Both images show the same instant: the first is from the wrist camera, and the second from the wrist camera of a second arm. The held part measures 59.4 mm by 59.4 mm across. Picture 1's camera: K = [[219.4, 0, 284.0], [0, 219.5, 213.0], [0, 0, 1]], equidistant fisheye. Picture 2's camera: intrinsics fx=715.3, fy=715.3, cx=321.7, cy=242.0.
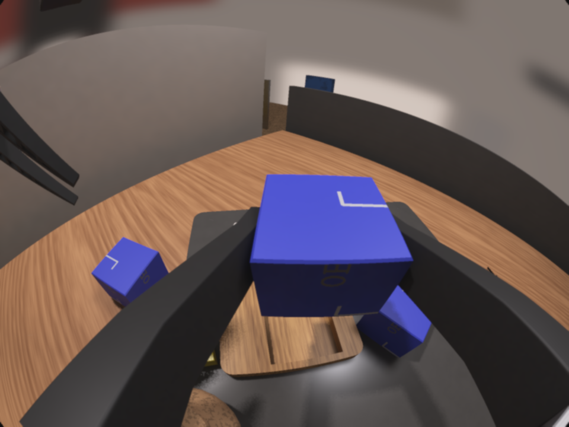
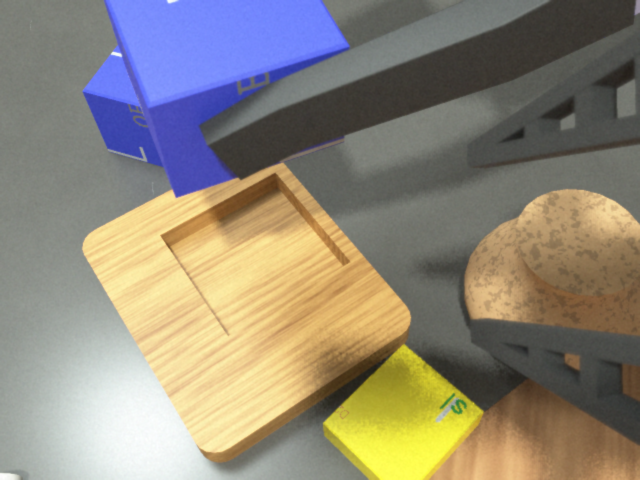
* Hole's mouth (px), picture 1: x=300, y=327
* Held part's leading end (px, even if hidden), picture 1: x=317, y=270
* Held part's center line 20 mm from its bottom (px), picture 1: x=321, y=248
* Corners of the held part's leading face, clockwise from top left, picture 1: x=271, y=235, x=355, y=236, x=374, y=312, x=263, y=315
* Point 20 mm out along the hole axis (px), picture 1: x=304, y=318
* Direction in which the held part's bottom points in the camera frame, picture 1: [0.00, 0.78, 0.63]
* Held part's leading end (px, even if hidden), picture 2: x=232, y=107
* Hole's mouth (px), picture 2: x=253, y=248
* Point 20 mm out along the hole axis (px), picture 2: x=247, y=223
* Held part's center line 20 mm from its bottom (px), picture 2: x=226, y=67
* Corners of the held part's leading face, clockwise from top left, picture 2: x=130, y=74, x=278, y=30, x=340, y=142, x=178, y=196
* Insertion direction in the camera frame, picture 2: [0.04, 0.55, 0.83]
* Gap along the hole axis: 92 mm
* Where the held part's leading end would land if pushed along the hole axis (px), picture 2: x=261, y=249
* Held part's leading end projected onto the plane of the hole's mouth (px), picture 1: x=298, y=330
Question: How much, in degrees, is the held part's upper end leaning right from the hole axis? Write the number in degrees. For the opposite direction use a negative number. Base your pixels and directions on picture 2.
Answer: 2
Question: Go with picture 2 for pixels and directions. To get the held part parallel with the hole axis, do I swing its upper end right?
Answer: No
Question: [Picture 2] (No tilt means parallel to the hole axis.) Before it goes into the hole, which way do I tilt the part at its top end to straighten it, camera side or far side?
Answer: Far side
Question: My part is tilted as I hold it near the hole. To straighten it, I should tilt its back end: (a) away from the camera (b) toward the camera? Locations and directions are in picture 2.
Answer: a
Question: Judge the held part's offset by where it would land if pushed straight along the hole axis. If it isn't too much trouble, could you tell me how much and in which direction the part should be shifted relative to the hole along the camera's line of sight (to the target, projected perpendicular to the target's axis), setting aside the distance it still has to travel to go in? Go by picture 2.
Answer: 2 mm away from the camera
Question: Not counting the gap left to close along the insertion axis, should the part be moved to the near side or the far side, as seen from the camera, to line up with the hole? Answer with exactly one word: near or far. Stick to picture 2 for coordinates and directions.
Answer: far
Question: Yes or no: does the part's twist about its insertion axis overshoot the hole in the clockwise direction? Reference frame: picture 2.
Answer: Yes
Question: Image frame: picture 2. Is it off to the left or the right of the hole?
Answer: right
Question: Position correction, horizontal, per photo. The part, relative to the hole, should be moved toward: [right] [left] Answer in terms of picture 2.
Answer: Left
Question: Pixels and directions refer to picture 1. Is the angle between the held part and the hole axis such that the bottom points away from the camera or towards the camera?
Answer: Away
